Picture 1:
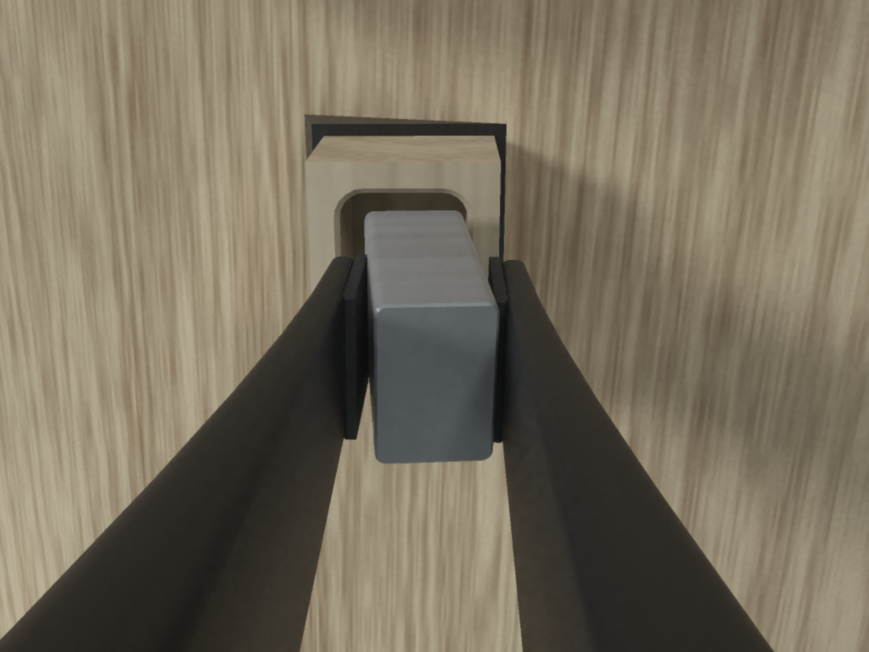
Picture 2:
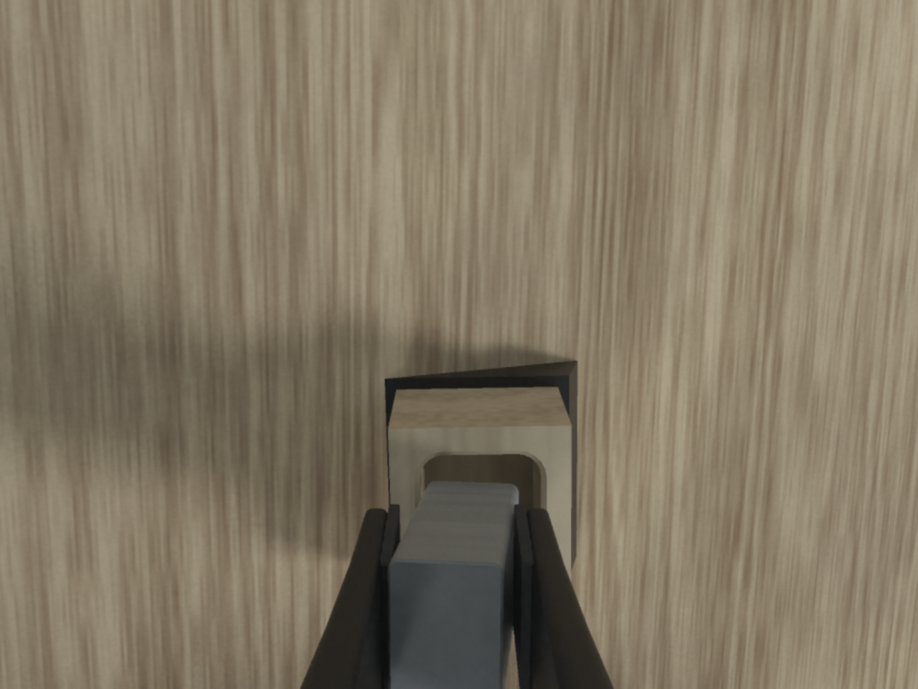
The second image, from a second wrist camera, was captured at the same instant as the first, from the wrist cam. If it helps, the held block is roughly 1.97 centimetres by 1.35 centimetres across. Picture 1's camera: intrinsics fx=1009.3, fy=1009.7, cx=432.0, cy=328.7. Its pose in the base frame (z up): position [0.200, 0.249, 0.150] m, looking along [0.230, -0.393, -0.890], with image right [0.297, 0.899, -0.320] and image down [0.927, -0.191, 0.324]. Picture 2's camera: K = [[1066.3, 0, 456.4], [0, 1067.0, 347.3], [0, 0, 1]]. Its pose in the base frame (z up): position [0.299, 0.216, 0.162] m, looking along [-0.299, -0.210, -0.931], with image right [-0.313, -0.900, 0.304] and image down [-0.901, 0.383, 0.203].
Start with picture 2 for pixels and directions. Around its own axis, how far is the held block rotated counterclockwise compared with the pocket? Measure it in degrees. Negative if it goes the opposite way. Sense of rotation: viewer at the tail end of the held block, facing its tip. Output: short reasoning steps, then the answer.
Across its tip, its midline runs from (426, 544) to (518, 548)
Matched to the pocket, that would run from (426, 545) to (518, 547)
So it's rolled about 1° clockwise
Answer: -1
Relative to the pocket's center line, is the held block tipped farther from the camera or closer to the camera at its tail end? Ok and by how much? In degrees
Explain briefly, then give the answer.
Tip at (472, 546)
30 mm back along its center line: (448, 629)
If it were straight, that would be at (475, 646)
The difference has a component of 16.8 px closer to the camera
At about 7.64 px/mm, that's 16.8 / 7.64 = 2.2 mm
Its tail end leans asin(2.2 / 30) = 4° that way, so its tip points farther from the camera
Answer: closer, 4 degrees
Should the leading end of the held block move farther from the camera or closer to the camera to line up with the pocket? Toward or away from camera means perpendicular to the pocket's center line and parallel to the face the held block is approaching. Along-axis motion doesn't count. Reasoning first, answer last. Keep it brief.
Picture 2: tip at (472, 546), pocket at (481, 533)
Picture 1: tip at (413, 277), pocket at (404, 277)
Let g be the gap along the axis, d the offset away from picture 2's camera, and s the offset to the right in picture 2
s ≈ -1.4 mm
In picture 2 it looks 1.9 mm out along the axis: 0.38 g + 0.92 d + 0.01 s = 1.9
In picture 1 it looks -0.1 mm out along the axis: 0.3 g - 0.94 d + 0.17 s = -0.1
Solving: g = 3.0 mm, d = 0.8 mm
Answer: closer
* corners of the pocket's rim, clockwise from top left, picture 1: (338, 194), (467, 194), (466, 356), (344, 355)
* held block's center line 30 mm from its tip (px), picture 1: (432, 372)
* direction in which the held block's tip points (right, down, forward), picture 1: [-0.09, -0.40, 0.91]
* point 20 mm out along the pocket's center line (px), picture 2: (484, 592)
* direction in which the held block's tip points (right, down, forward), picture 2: [0.11, -0.15, 0.98]
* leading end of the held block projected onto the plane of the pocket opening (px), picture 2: (472, 538)
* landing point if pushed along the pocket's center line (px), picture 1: (414, 271)
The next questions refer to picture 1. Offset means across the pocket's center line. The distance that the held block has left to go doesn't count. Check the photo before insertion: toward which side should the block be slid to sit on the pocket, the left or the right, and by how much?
The left, 1.3 mm
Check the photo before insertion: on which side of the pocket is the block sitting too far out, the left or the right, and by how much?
The right, 1.3 mm
